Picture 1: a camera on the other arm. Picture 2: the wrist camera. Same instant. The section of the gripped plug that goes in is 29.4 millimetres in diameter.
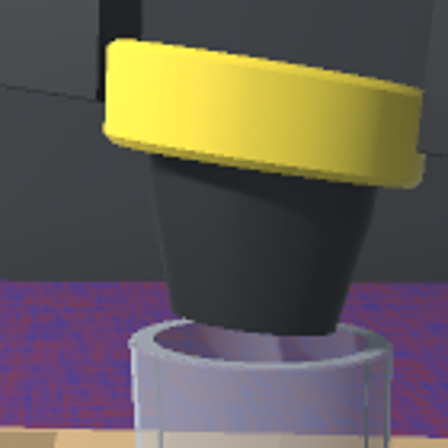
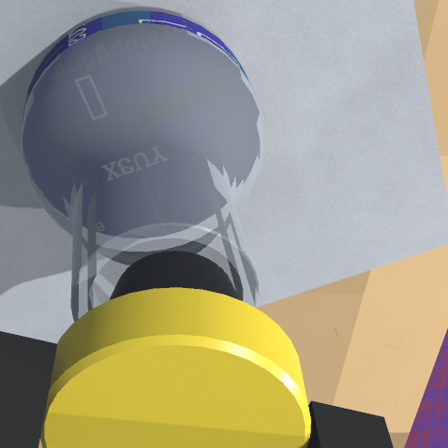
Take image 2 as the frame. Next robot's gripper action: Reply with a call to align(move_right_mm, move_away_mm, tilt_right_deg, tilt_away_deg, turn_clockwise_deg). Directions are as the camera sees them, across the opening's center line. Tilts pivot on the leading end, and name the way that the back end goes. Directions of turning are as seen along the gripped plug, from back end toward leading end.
align(-1.7, 3.5, 6, -1, 0)
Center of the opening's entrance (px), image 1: (263, 339)
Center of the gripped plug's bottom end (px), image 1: (254, 319)
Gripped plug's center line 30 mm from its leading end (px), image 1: (272, 84)
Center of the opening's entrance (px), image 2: (166, 302)
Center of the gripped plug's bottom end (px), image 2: (174, 298)
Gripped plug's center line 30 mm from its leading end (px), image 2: (174, 428)
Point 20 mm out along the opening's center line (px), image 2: (176, 377)
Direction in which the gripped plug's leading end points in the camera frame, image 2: [0.00, -0.54, 0.84]
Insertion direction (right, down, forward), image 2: [-0.10, -0.51, 0.85]
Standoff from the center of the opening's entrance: 3 mm
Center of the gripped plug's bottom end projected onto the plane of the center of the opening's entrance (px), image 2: (172, 287)
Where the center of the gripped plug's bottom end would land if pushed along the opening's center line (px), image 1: (254, 344)
